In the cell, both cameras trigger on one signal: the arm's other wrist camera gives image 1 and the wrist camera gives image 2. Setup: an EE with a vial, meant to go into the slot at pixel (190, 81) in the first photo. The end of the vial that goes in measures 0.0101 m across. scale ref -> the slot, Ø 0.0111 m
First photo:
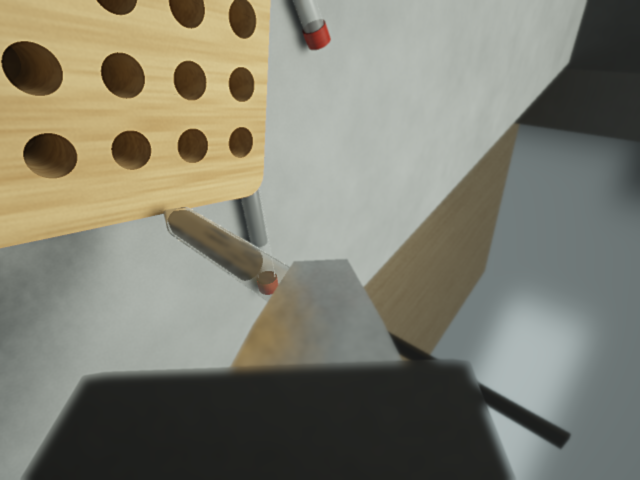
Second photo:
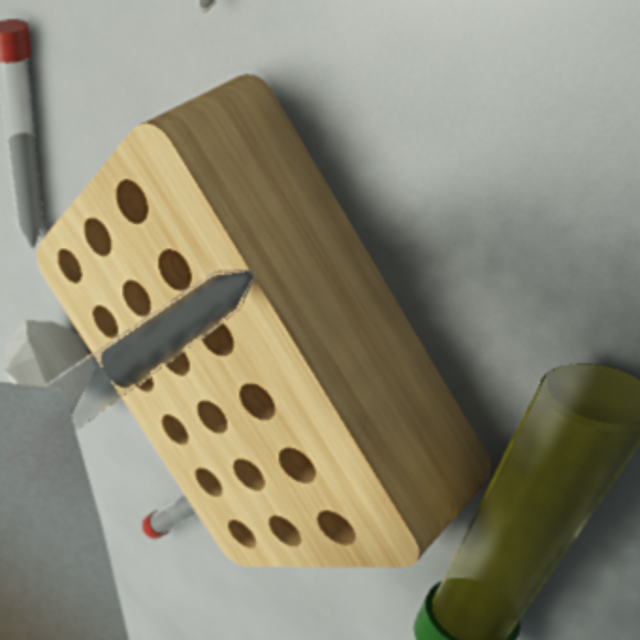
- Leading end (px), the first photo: x=167, y=212
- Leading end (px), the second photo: x=250, y=274
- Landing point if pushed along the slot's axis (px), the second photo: x=250, y=274
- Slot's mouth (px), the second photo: x=136, y=298
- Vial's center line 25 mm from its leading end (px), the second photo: x=175, y=327
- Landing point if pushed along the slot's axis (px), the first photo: x=166, y=212
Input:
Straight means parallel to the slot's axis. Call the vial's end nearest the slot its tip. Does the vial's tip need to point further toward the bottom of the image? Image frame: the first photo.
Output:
Yes
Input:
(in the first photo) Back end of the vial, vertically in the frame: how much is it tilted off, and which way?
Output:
2°, down
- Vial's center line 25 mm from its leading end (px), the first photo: x=211, y=241
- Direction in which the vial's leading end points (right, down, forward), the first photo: [-0.75, -0.37, 0.55]
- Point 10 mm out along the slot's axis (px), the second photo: x=110, y=315
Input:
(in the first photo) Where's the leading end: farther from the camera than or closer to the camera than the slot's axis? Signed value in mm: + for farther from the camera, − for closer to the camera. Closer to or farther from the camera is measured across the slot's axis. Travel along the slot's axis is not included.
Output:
5.8
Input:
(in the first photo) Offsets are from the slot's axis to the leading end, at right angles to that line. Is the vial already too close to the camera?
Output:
No
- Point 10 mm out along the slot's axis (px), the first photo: x=210, y=84
